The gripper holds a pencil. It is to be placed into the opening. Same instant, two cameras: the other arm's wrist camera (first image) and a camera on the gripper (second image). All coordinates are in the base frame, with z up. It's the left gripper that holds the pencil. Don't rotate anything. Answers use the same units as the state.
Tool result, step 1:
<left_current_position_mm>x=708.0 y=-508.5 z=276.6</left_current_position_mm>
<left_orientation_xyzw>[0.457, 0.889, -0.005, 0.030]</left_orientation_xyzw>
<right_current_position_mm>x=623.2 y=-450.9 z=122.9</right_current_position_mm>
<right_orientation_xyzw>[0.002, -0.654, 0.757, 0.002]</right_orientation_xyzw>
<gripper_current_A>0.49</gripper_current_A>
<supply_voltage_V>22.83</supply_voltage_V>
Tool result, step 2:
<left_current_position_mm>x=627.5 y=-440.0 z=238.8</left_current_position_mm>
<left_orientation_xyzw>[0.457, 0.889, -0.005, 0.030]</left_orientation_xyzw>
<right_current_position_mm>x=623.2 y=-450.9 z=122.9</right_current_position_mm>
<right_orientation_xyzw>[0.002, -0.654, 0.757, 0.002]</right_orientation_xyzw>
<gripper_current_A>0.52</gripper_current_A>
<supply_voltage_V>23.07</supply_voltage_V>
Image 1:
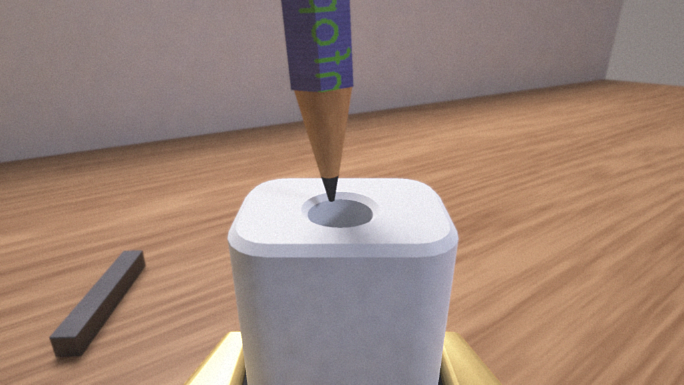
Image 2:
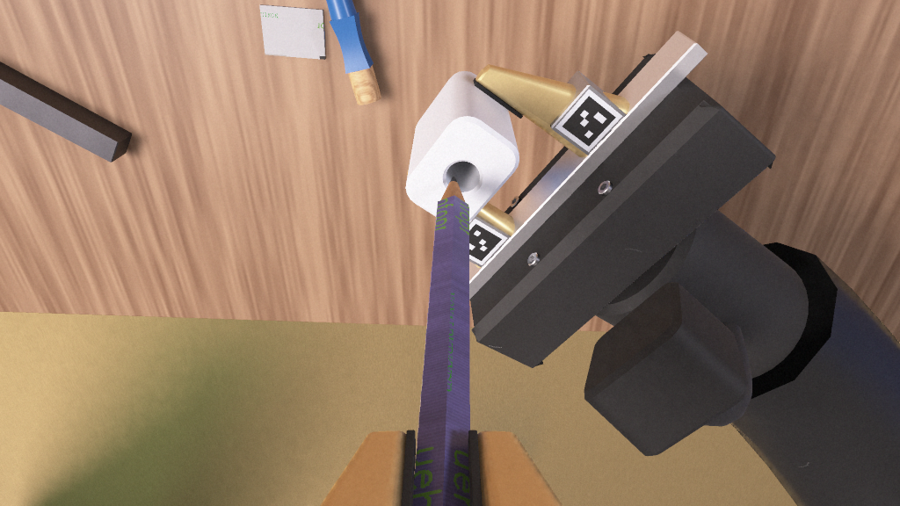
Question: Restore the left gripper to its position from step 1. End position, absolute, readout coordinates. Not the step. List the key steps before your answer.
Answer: Now at x=627.5 y=-440.0 z=238.8
Move by x=80.5 y=-68.5 z=37.8
x: 627.5 + 80.5 = 708.0
y: -440.0 - 68.5 = -508.5
z: 238.8 + 37.8 = 276.6
Final answer: x=708.0 y=-508.5 z=276.6
